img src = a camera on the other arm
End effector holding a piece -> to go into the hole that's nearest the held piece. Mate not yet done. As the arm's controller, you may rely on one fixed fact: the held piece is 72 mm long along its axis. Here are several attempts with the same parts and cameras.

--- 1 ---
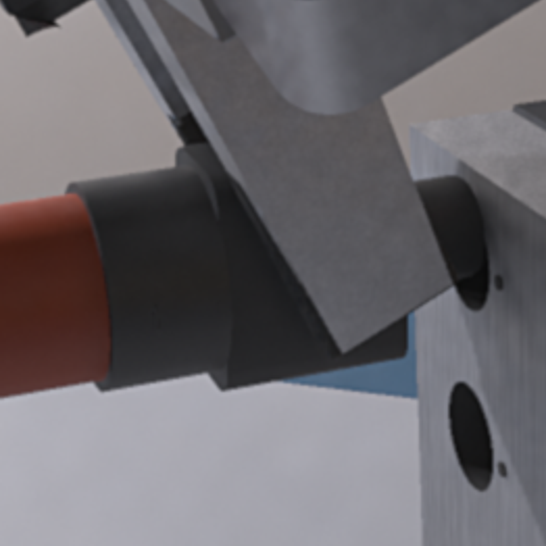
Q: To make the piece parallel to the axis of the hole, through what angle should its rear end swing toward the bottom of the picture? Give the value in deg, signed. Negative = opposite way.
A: 0
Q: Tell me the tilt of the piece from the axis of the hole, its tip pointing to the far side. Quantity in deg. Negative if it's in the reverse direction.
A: 0
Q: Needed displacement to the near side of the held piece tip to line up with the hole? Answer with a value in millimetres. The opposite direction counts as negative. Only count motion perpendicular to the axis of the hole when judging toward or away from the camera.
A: -1.6
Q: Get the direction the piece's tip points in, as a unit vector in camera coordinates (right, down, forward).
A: [0.95, -0.12, 0.28]

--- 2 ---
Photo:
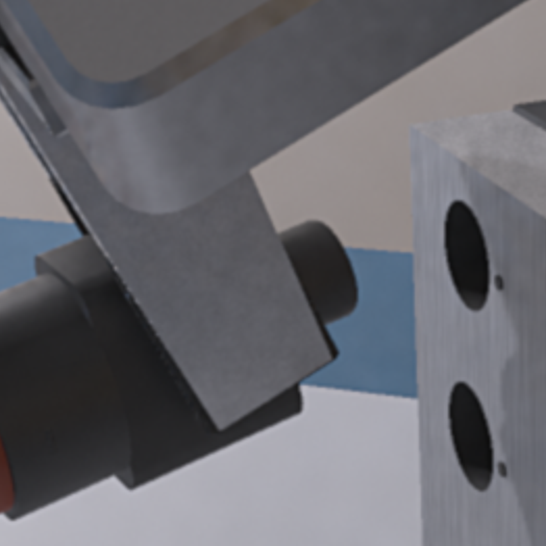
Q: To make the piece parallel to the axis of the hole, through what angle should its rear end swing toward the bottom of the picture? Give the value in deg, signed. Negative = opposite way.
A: -12
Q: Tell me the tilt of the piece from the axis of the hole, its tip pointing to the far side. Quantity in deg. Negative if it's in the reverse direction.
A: 4
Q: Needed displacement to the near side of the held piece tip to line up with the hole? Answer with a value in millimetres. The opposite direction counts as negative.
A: 3.1
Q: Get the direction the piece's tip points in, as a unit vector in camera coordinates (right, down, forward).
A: [0.87, -0.32, 0.37]

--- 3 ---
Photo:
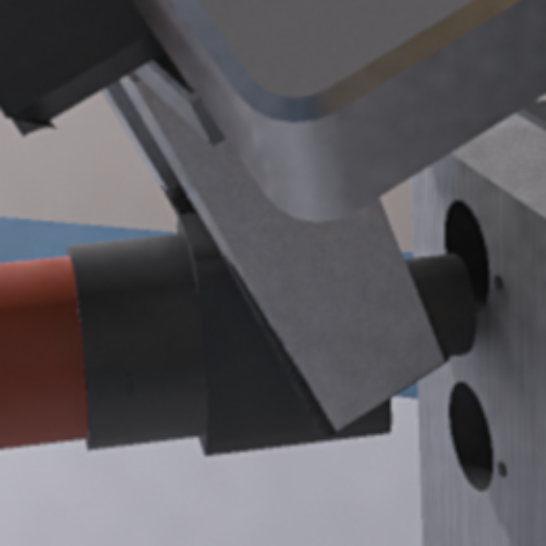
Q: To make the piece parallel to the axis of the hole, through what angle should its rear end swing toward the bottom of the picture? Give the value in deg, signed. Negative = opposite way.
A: 3
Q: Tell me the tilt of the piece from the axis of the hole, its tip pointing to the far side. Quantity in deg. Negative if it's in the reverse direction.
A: -8
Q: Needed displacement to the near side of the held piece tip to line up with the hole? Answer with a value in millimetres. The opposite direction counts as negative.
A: 1.9
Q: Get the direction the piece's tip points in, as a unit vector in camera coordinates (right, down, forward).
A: [0.99, -0.09, 0.14]

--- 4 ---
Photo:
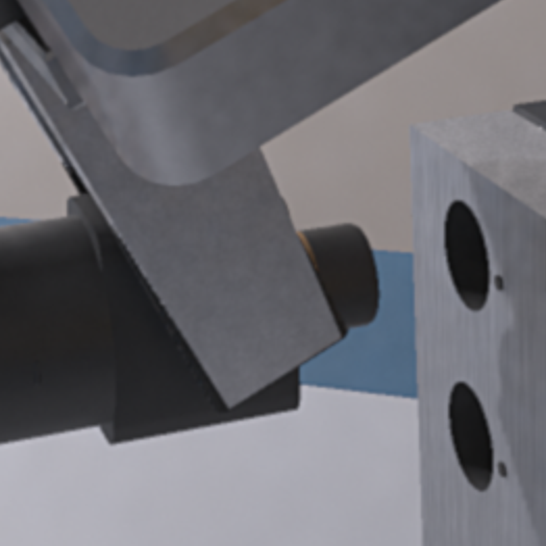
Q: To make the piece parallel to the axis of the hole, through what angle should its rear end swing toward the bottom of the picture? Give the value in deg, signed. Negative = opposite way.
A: 0
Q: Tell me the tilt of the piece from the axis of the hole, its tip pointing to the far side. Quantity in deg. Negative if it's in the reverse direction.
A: 0
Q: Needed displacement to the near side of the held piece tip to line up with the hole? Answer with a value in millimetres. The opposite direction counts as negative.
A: 0.0
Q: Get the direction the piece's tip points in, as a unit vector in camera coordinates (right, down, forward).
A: [0.95, -0.12, 0.28]

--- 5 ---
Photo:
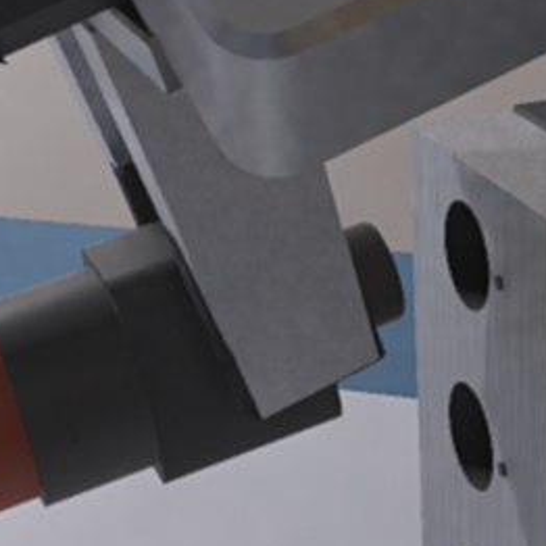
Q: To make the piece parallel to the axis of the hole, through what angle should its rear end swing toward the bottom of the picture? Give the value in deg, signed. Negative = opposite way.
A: -10
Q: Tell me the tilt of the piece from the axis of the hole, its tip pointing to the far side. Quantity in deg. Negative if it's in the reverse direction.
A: -4
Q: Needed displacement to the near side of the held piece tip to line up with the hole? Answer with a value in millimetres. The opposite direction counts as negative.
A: -0.4
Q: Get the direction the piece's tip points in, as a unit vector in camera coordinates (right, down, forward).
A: [0.93, -0.31, 0.22]

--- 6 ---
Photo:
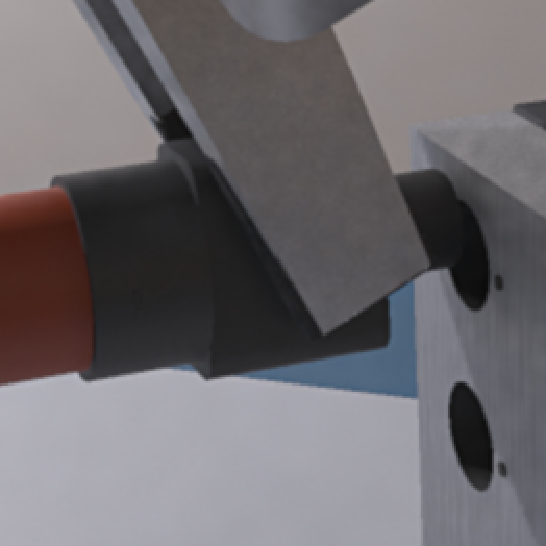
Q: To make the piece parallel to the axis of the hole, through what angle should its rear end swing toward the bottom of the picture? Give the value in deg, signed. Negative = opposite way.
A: 0
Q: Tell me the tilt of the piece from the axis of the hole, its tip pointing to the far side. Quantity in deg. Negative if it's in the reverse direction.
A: 0
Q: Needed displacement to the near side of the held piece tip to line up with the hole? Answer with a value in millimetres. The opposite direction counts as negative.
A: 2.3
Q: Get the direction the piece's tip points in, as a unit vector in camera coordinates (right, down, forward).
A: [0.95, -0.12, 0.28]
